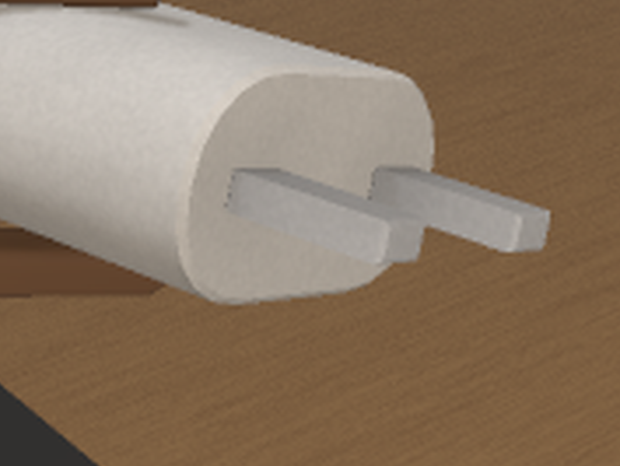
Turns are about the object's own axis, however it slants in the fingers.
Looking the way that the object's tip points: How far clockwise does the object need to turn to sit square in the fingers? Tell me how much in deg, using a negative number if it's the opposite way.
18
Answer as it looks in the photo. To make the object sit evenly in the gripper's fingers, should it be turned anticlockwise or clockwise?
anticlockwise
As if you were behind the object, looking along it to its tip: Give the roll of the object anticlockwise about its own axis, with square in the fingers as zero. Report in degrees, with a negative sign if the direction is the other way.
18
